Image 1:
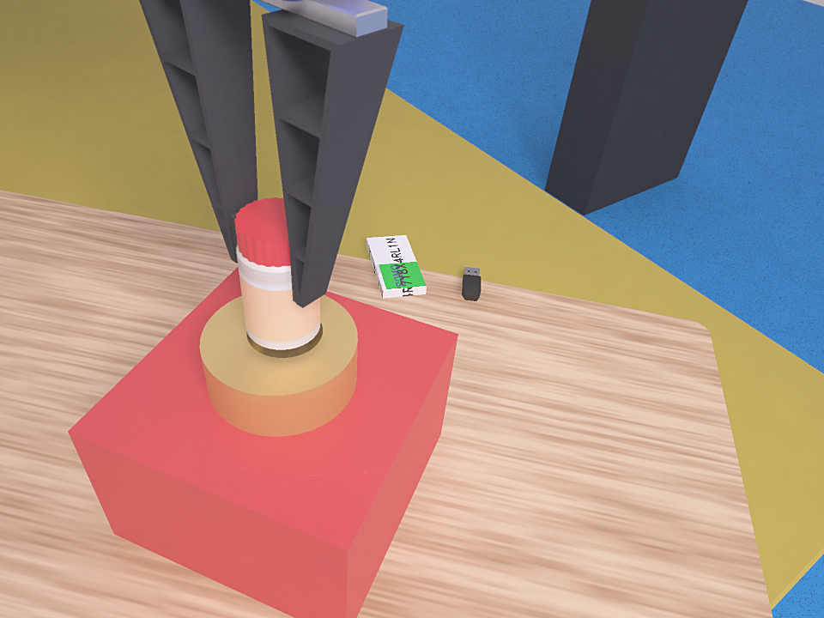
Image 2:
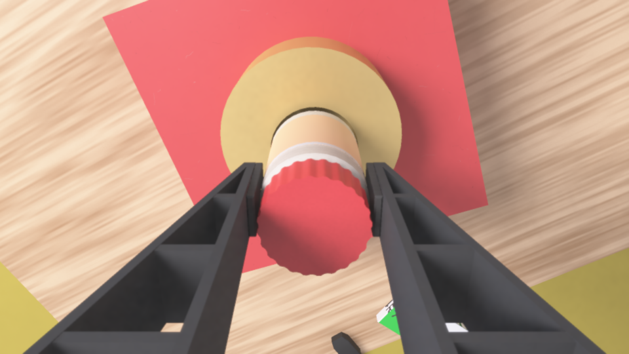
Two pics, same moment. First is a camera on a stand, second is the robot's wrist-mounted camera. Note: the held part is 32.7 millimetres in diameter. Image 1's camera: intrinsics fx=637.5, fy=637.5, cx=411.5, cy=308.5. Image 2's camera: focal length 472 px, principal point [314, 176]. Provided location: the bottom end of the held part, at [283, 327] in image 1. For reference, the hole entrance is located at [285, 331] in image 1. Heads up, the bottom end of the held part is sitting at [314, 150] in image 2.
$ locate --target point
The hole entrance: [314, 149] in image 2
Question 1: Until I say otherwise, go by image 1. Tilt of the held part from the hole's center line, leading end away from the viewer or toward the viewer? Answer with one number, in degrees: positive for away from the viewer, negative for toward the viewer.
0
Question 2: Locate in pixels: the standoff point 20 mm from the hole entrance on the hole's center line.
[282, 297]
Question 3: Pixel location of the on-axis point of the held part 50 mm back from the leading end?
[277, 235]
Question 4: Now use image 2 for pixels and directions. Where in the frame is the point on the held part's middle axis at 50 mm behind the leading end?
[314, 213]
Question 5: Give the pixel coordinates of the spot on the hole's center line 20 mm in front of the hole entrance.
[314, 170]
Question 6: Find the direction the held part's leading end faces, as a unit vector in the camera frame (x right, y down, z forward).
[0.00, -0.41, 0.91]
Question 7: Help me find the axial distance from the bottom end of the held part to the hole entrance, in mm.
3 mm
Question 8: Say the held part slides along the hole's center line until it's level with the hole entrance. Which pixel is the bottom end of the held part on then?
[314, 148]
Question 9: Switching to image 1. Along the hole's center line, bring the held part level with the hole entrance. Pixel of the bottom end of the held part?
[284, 331]
